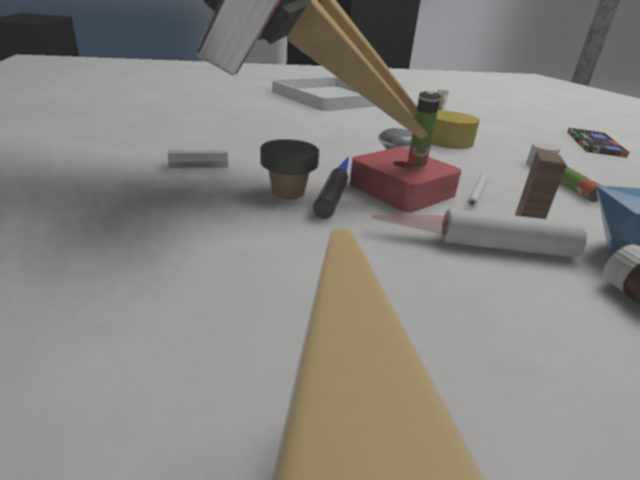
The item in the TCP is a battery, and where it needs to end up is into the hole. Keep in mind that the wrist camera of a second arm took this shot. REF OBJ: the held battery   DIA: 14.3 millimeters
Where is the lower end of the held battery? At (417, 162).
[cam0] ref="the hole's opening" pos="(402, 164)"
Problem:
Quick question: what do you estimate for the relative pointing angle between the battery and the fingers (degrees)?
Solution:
54°
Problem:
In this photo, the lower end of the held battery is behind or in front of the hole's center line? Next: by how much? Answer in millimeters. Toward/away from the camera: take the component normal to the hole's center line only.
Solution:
Hard to tell from this view: somewhere between 2.0 mm in front and 8.0 mm behind. I'd look again from closer, or from another side.
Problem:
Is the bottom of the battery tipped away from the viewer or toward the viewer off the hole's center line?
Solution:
Away
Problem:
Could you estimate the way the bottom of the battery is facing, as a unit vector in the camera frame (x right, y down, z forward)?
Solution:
[-0.03, 0.79, 0.62]
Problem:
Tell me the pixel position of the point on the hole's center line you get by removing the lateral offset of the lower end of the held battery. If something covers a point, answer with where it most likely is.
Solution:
(403, 160)
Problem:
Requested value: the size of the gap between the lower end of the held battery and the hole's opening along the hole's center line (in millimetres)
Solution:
2.8 mm
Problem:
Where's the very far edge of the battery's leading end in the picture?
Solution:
(417, 158)
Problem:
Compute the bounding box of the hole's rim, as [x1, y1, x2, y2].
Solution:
[392, 160, 412, 167]
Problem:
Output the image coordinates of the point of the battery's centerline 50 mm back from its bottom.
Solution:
(430, 94)
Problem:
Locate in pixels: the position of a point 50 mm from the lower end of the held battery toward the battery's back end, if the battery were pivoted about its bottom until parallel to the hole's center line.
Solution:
(431, 91)
